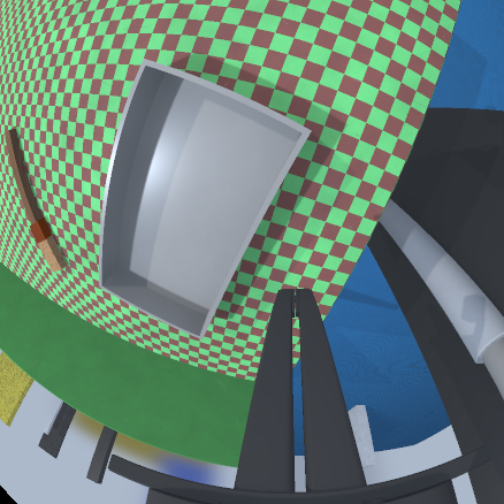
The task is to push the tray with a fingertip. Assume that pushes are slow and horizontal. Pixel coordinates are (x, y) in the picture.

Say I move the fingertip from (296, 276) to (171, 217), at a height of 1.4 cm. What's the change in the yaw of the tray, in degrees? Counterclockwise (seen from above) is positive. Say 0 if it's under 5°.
0
